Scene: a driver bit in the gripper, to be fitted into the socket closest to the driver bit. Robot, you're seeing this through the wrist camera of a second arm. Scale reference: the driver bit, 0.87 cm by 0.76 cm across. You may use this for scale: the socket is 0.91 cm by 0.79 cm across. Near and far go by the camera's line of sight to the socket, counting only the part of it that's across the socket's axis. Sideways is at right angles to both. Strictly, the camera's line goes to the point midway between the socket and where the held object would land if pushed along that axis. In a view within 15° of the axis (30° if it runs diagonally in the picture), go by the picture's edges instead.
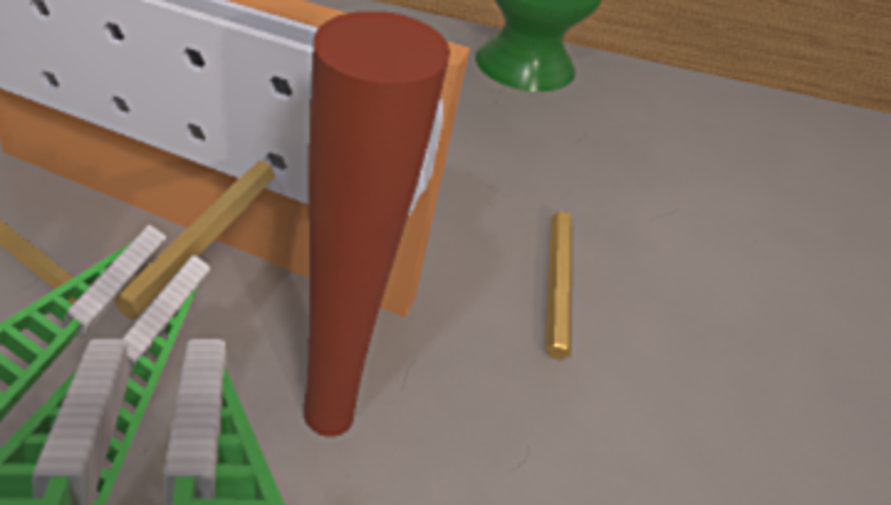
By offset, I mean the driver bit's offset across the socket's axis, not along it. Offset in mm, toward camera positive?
1.8 mm
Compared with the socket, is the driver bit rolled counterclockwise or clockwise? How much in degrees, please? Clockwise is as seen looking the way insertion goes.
Unclear from this view: somewhere between 26.0° clockwise and 6.0° counterclockwise. A closer look or another angle would help.
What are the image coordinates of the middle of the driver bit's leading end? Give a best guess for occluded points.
[264, 170]
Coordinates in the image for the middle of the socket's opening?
[275, 163]
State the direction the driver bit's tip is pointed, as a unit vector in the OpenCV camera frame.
[0.53, -0.49, 0.69]
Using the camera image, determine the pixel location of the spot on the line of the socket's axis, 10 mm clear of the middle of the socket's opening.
[260, 180]
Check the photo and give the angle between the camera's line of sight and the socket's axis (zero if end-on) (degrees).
45.6°
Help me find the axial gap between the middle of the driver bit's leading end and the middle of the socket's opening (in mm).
7.2 mm
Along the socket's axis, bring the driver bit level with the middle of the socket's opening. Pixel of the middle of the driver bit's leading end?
[275, 158]
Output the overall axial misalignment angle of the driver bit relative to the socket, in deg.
3.9°
